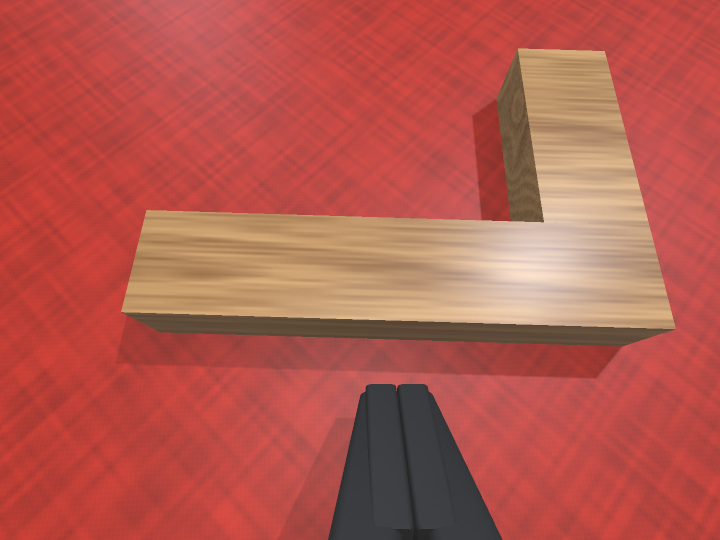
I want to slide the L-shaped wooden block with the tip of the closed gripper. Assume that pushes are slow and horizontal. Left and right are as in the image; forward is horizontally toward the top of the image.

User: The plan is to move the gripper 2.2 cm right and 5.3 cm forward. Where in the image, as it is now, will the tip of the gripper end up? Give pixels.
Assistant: (464, 205)

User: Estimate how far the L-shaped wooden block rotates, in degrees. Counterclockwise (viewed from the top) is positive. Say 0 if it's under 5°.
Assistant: 0

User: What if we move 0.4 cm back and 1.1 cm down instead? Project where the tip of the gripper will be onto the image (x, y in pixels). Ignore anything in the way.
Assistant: (394, 416)

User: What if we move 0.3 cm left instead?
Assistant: (383, 396)

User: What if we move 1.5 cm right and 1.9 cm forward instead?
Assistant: (449, 322)
